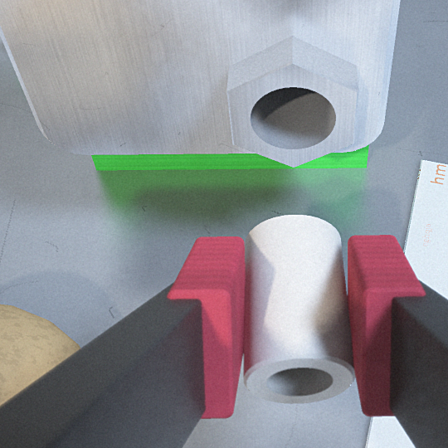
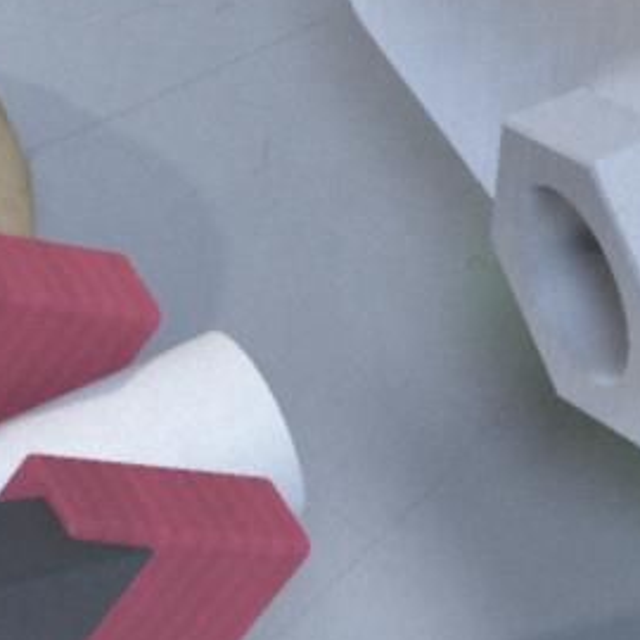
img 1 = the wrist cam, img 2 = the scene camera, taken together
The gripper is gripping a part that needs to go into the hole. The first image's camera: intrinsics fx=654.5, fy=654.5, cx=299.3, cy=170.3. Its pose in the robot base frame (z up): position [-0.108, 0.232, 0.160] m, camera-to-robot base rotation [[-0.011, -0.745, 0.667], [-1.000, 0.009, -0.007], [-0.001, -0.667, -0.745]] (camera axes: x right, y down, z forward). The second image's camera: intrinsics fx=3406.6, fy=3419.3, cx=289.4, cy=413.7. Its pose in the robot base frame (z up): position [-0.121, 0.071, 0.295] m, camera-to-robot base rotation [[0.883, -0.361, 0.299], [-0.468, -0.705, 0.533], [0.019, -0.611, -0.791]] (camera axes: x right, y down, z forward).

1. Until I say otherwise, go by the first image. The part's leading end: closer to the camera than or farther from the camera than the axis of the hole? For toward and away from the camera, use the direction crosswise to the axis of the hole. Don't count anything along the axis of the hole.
Farther
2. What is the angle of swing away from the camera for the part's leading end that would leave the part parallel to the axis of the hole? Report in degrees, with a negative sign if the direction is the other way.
0
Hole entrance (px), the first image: (293, 119)
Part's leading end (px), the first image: (293, 244)
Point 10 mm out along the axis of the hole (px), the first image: (293, 151)
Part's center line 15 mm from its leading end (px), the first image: (296, 312)
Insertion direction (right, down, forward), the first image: [-0.01, -0.74, 0.67]
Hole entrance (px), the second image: (572, 285)
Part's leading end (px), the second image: (251, 429)
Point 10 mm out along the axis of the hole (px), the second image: (477, 324)
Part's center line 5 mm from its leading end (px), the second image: (202, 451)
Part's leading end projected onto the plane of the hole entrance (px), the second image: (569, 299)
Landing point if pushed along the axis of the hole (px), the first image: (292, 126)
